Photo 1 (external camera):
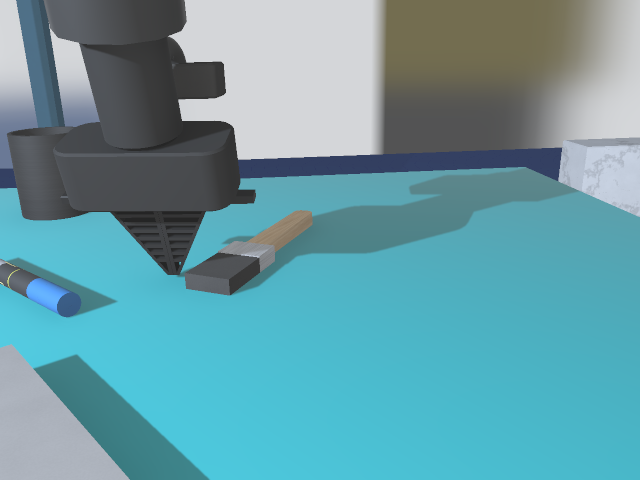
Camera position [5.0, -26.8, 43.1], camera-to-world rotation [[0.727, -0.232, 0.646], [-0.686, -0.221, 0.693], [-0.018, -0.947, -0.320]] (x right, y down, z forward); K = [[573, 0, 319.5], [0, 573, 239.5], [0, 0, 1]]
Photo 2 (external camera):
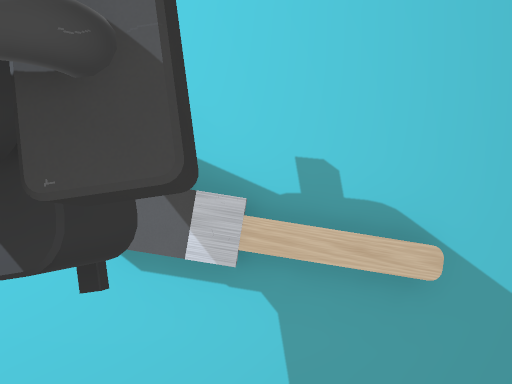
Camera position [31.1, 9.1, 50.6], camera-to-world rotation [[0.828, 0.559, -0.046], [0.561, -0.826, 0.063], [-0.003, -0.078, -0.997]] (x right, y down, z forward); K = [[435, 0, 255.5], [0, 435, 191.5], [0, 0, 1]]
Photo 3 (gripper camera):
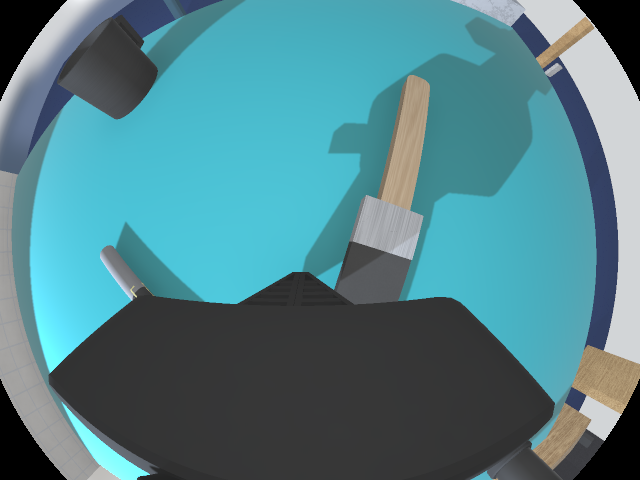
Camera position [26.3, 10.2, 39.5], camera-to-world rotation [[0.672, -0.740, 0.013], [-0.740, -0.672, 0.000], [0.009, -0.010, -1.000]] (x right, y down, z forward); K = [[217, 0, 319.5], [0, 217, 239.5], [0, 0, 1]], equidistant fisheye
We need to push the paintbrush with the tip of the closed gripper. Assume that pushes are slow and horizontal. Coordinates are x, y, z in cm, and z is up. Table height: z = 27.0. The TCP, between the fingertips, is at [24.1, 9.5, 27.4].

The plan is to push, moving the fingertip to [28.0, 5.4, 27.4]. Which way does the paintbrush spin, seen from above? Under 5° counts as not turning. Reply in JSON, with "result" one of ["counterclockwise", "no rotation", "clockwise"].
{"result": "counterclockwise"}
